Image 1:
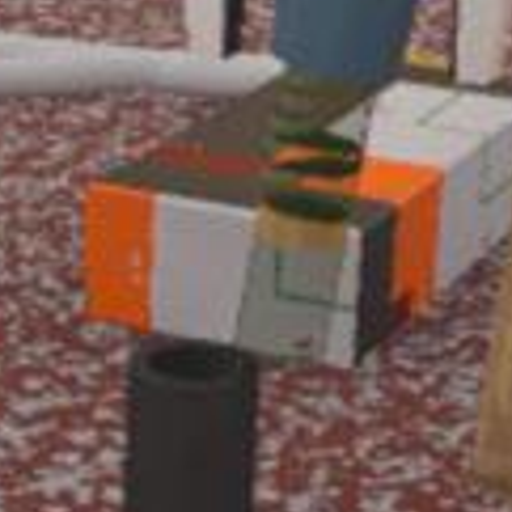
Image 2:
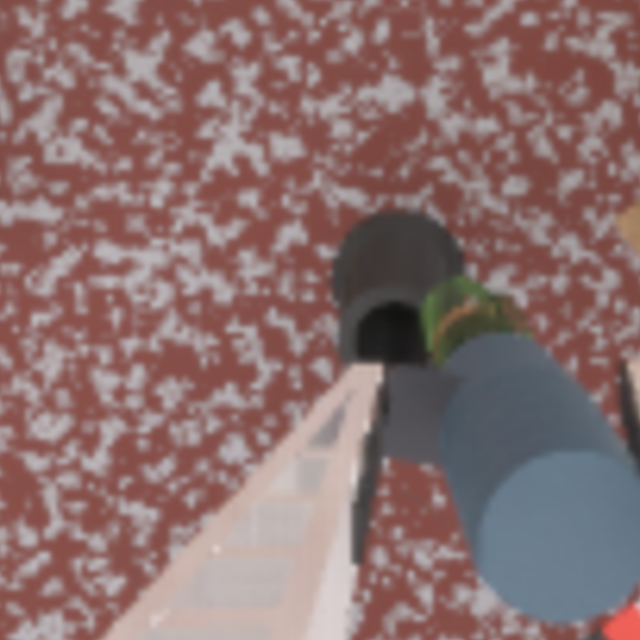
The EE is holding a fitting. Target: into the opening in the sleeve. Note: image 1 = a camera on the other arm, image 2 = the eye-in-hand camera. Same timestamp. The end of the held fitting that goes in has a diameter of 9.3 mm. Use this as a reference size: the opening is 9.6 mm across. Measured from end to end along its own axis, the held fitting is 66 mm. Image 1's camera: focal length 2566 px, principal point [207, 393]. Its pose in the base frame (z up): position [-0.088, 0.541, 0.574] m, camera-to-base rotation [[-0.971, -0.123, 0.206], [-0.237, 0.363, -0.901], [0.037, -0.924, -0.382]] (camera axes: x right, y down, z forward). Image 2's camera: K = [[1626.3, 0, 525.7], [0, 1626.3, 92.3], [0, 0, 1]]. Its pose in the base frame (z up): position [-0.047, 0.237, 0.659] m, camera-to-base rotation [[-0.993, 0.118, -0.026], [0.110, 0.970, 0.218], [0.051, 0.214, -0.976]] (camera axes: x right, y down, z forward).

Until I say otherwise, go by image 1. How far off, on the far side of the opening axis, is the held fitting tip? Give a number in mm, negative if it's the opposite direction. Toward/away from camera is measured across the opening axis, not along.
0.7
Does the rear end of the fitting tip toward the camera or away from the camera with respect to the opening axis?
Away
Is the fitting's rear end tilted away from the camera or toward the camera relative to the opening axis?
Away
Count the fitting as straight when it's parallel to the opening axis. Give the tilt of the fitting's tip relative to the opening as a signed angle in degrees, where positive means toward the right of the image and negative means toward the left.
-7.9°
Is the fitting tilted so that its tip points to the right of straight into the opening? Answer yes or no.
no
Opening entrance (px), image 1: [193, 362]
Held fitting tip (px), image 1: [276, 356]
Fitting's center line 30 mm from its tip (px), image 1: [333, 70]
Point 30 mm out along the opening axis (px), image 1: [204, 75]
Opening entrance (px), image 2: [394, 340]
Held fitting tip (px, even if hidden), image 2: [459, 314]
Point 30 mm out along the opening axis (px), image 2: [386, 449]
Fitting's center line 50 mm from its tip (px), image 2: [532, 463]
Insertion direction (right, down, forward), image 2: [-0.05, -0.21, 0.98]
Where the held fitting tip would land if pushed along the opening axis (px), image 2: [459, 312]
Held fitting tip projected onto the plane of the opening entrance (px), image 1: [276, 364]
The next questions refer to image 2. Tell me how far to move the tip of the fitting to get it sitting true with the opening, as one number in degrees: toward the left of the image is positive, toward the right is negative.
-6.4°
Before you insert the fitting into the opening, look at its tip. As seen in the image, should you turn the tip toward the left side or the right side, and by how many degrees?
The right side, 6.4 degrees
